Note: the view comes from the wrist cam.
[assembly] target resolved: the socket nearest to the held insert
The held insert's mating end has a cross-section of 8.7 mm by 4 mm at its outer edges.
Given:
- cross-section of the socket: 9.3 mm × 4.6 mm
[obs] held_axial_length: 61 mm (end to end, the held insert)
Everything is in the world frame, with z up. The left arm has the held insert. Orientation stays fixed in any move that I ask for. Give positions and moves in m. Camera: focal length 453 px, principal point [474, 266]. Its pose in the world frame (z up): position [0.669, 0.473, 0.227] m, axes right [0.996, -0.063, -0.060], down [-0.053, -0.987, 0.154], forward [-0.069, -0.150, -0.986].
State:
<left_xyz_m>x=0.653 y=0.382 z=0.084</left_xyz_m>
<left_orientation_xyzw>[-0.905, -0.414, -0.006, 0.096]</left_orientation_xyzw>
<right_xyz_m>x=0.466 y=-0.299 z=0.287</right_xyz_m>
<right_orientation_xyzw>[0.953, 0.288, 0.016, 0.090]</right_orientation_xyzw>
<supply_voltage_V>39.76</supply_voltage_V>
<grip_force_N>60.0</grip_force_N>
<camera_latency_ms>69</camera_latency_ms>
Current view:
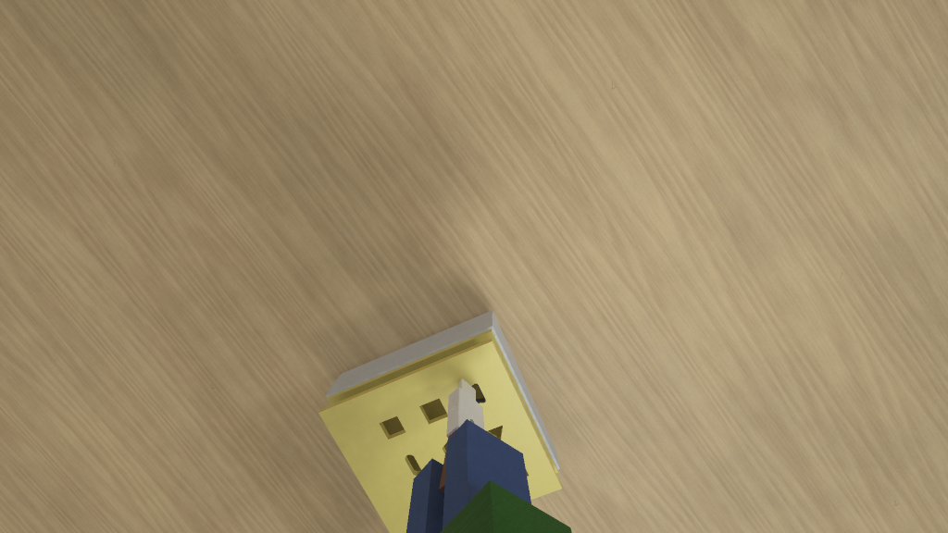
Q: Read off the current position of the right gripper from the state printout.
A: x=0.466 y=-0.299 z=0.287
